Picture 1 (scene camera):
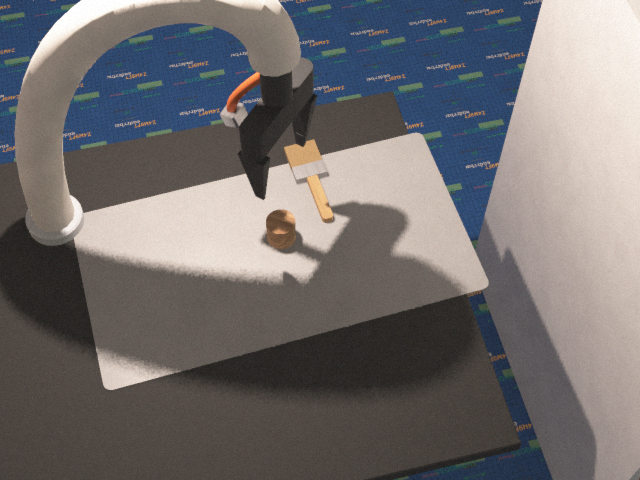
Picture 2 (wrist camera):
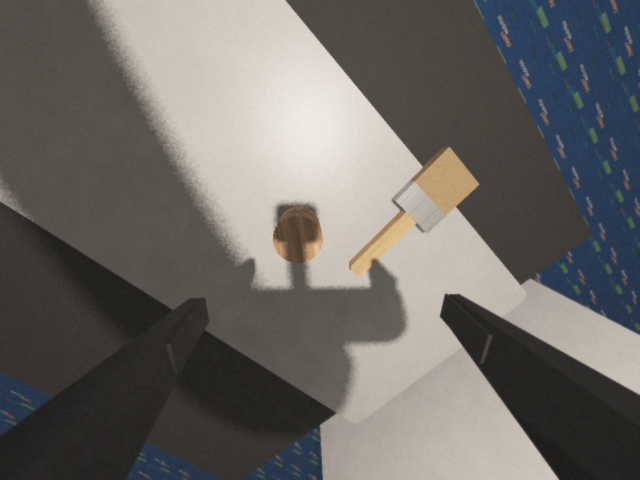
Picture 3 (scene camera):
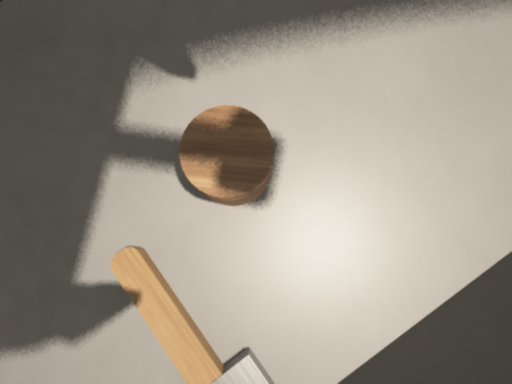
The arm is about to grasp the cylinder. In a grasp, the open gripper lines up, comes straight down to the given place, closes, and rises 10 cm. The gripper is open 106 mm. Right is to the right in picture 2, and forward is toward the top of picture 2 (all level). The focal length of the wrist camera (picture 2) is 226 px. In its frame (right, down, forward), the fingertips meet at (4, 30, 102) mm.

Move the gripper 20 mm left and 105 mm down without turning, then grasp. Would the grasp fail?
Yes.

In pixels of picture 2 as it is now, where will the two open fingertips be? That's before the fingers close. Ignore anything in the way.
(233, 236) and (354, 236)

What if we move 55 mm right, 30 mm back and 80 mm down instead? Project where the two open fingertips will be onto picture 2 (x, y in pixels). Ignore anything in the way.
(321, 278) and (445, 277)

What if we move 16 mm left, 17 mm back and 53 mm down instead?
(219, 283) and (373, 281)

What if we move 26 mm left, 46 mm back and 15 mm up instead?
(148, 423) and (387, 411)

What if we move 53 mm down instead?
(240, 260) and (398, 259)

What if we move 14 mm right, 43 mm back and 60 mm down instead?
(268, 308) and (405, 305)

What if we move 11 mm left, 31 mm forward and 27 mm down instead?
(197, 225) and (402, 225)

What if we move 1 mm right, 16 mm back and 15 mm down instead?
(225, 317) and (422, 313)
